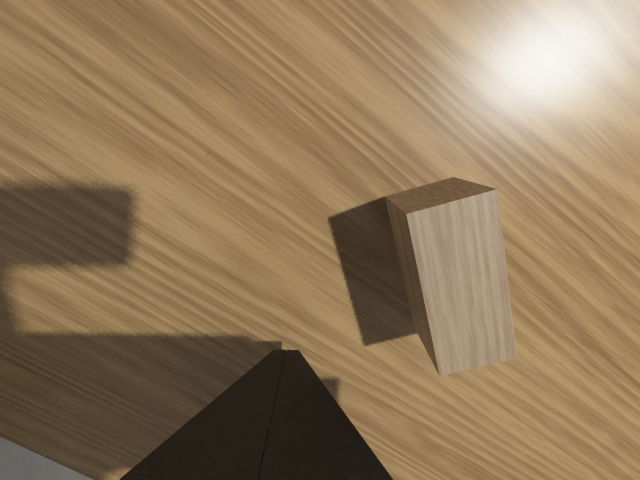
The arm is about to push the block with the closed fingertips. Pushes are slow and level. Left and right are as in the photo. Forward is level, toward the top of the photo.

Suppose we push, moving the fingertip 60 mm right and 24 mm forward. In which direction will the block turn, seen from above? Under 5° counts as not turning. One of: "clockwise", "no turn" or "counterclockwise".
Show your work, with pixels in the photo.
The push goes from (286, 356) to (457, 297).
In the photo, it goes mostly right.
The center of mass is at (446, 272). Projected to the push's height, it's at (441, 266).
The push's line passes below the center of mass.
Pushing right, below the center of mass, turns it counterclockwise.
Answer: counterclockwise
